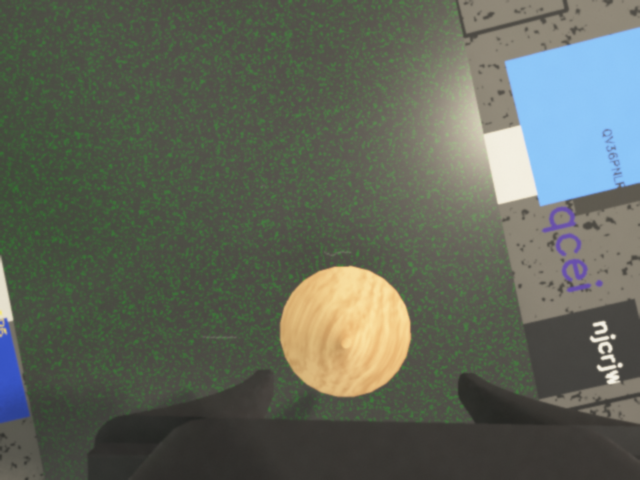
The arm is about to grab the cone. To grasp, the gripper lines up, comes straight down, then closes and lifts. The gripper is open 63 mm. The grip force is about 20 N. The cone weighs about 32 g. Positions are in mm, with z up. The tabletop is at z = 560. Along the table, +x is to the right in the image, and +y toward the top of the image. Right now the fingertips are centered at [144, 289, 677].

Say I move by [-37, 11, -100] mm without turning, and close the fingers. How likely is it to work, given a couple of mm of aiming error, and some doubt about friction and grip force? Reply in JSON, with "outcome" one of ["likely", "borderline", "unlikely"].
{"outcome": "unlikely"}

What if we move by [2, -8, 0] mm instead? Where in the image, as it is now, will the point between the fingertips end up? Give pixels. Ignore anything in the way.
[371, 409]

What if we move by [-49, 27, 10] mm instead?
[215, 310]

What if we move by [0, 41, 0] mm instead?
[365, 266]

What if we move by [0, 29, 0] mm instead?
[364, 301]
